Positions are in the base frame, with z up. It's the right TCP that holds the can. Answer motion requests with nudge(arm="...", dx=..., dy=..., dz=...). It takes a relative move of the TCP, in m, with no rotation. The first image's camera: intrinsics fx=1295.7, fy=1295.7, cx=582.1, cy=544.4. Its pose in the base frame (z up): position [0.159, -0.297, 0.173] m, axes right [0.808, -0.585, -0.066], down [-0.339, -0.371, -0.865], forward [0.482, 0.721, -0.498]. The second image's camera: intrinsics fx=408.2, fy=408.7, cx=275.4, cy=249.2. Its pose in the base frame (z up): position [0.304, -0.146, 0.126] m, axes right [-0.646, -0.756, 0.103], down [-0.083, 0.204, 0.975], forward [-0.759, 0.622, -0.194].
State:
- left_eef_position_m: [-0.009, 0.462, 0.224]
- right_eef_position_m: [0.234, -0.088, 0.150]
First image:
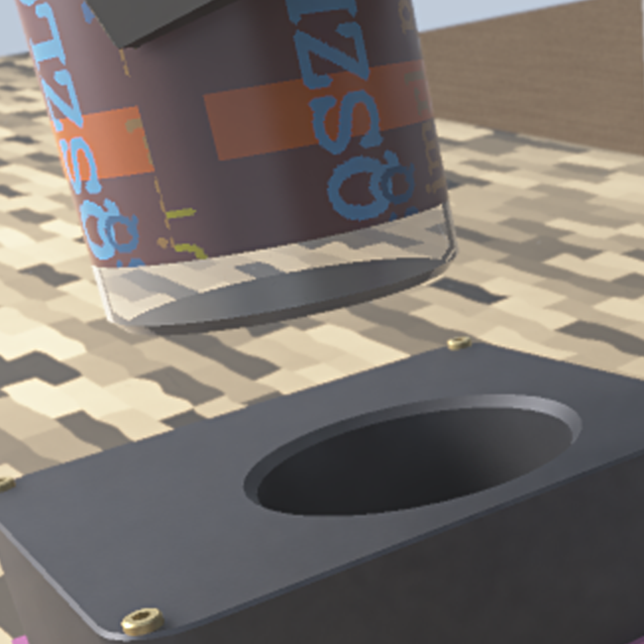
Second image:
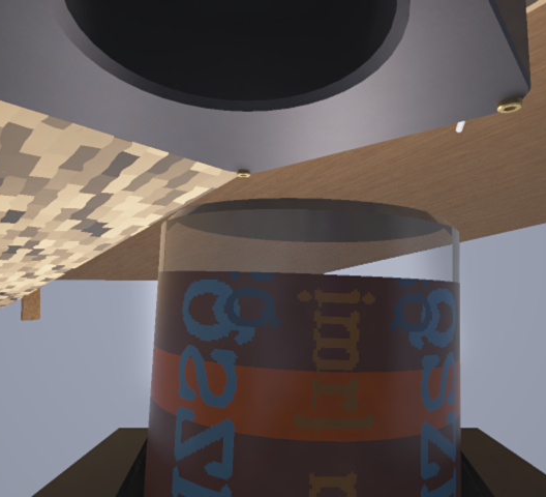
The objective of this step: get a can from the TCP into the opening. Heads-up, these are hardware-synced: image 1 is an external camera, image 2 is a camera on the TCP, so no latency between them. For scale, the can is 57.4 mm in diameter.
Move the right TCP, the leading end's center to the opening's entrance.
nudge(arm="right", dx=0.018, dy=-0.001, dz=-0.034)
